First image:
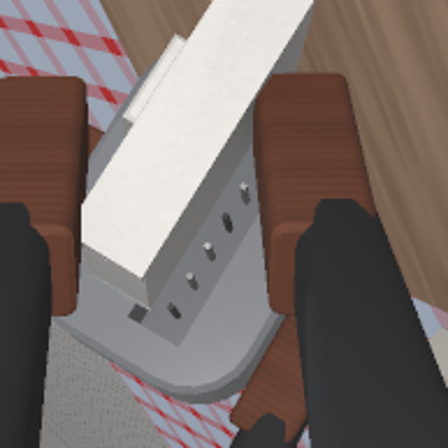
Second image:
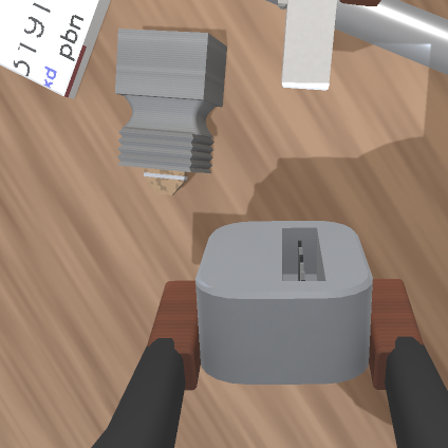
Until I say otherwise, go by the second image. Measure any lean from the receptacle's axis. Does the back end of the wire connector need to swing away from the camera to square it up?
No

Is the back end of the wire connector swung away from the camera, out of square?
Yes

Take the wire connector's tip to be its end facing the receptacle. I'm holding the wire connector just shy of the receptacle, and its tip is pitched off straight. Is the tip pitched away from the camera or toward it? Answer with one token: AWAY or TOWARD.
TOWARD

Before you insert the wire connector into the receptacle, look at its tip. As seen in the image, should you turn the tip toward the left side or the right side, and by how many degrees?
The right side, 5 degrees

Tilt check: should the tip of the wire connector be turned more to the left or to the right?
right
